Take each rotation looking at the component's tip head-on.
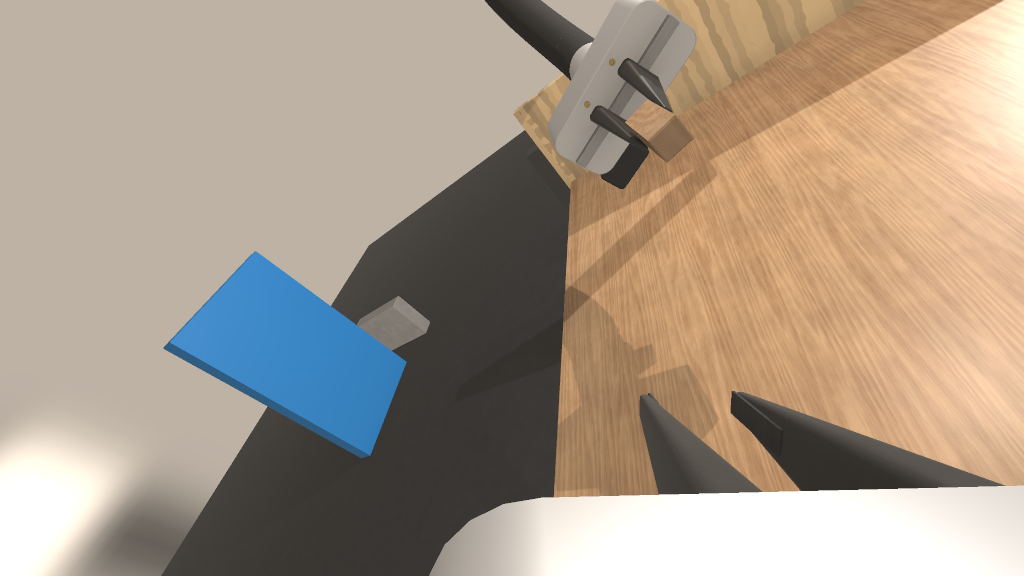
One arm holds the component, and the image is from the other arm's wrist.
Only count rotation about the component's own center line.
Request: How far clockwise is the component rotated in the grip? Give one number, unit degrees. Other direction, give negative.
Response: 15
